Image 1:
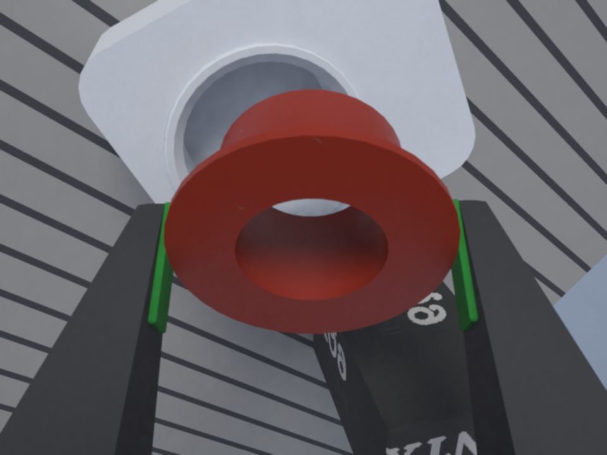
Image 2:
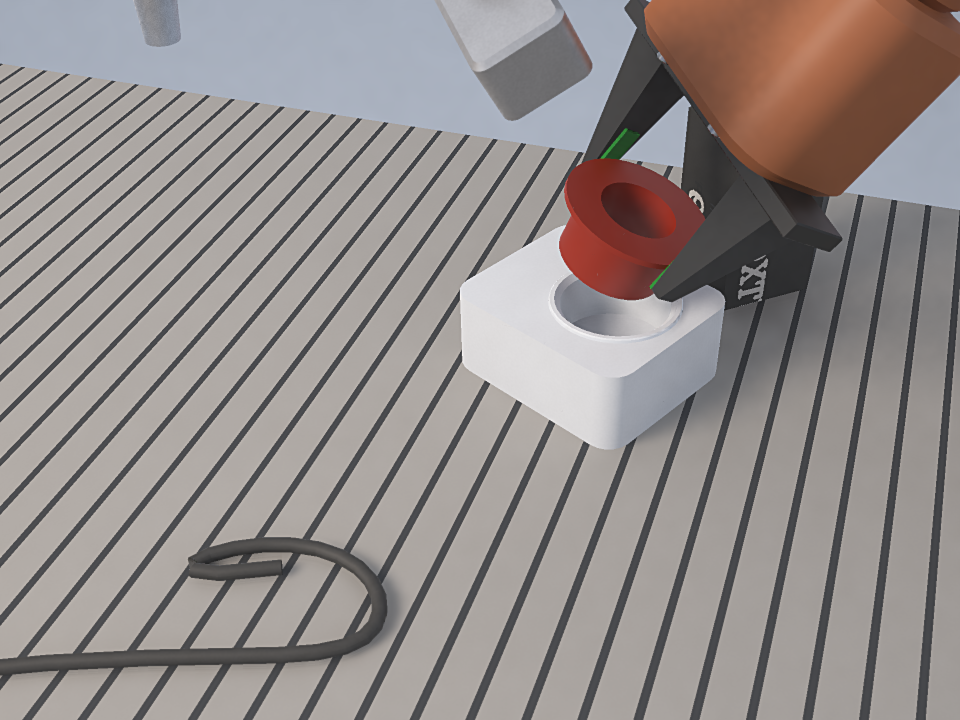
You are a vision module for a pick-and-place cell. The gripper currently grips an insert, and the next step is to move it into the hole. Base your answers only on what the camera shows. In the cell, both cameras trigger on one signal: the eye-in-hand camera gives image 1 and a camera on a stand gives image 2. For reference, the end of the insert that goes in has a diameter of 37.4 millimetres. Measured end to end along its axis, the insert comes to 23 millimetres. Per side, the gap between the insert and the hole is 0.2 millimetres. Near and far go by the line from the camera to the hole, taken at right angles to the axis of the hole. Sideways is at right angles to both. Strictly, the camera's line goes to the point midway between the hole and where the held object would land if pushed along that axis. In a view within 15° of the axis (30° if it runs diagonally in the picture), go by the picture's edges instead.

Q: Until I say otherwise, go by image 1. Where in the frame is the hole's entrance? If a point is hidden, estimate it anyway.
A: [270, 151]
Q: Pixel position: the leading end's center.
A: [310, 170]
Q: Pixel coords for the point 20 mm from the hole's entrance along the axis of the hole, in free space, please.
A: [290, 188]
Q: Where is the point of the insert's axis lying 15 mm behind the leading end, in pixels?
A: [311, 222]
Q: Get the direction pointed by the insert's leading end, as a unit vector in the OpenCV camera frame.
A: [0.00, -0.72, 0.69]
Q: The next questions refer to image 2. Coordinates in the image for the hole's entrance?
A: [615, 299]
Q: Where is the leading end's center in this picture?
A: [610, 260]
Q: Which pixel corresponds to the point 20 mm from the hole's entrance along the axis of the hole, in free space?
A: [618, 249]
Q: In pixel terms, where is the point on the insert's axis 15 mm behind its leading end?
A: [628, 227]
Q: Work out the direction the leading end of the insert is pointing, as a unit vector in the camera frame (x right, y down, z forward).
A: [-0.33, 0.65, 0.68]
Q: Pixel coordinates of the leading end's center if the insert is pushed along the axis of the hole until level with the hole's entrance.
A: [608, 289]
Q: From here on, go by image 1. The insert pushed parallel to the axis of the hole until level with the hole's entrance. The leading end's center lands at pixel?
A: [297, 149]
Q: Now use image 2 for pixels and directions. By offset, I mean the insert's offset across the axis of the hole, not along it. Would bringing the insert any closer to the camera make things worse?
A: No
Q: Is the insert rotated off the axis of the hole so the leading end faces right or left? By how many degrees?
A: 21.0° left
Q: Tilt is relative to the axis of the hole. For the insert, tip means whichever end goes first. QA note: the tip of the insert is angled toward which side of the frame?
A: Left
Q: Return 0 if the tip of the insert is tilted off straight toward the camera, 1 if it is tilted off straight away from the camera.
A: 1
